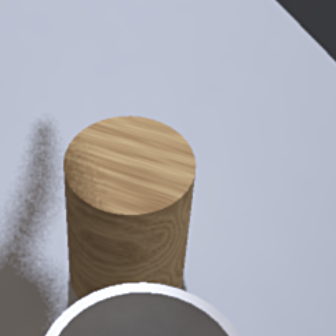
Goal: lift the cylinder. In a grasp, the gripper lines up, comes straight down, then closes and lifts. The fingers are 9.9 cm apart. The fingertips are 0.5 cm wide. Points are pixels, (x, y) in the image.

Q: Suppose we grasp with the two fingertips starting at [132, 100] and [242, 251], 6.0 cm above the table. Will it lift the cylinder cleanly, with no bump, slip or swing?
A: No
